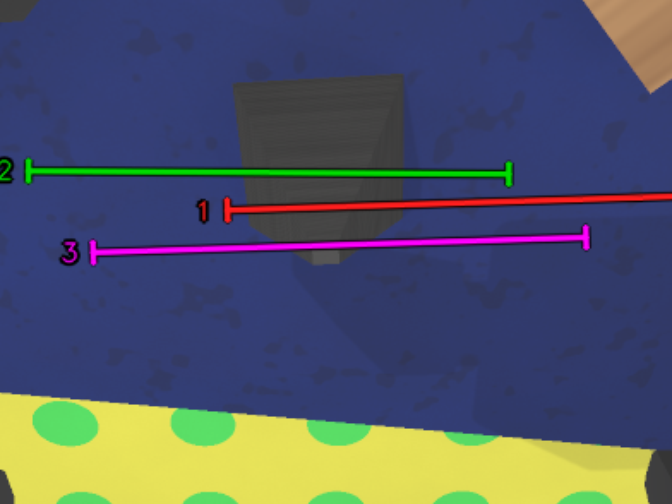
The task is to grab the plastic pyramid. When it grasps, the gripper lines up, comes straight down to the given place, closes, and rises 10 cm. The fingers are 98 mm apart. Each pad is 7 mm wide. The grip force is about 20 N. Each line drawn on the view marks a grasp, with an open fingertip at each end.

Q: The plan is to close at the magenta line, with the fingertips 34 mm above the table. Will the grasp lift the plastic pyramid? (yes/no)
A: yes
